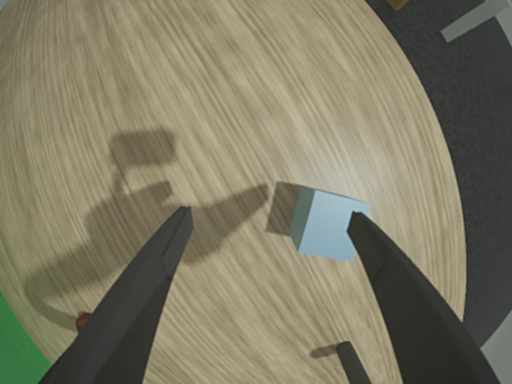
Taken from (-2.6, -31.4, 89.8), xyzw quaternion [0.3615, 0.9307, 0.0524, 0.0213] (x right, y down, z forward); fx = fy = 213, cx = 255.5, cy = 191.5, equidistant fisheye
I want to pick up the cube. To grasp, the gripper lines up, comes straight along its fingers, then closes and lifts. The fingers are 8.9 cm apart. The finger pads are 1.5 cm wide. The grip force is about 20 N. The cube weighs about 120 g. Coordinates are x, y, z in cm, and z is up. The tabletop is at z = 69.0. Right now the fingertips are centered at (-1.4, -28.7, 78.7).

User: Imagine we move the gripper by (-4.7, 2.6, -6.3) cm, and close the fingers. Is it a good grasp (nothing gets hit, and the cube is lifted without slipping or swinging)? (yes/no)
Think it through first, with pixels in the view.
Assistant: Open fingertips: (276, 184) and (371, 188)
Their height above the table: 3.4 cm
Way in: clear.
The fingers overlap it by 2.2 cm from their tips.
Width at the pads: 5.1 cm
Once gripped, the pads press on it head-on.
Weight: about 120 g
Center of mass: (326, 220)
The pads can hold that.
Answer: yes

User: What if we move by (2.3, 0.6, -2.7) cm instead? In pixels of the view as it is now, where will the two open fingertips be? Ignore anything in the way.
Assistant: (187, 235) and (313, 240)

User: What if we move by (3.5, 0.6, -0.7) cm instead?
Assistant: (167, 255) and (306, 262)

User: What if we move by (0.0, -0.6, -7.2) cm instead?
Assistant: (211, 193) and (311, 196)

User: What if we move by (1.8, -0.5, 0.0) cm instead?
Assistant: (167, 230) and (322, 236)

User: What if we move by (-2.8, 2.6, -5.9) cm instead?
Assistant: (259, 201) and (359, 204)

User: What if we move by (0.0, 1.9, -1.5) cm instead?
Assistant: (220, 233) and (354, 235)

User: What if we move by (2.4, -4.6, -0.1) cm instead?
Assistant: (120, 186) and (265, 191)

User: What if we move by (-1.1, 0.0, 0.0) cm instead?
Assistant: (205, 204) and (361, 208)
